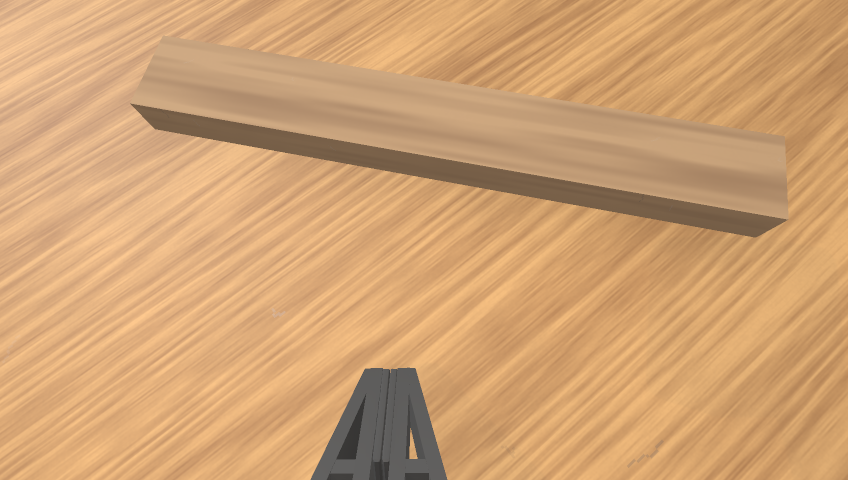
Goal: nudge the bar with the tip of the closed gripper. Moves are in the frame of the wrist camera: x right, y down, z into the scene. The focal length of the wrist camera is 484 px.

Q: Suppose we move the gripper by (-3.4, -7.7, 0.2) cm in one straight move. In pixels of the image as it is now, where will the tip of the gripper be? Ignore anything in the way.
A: (251, 66)

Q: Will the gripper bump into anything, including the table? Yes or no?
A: No

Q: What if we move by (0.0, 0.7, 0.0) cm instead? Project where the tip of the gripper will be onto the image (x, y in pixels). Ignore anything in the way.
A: (389, 414)
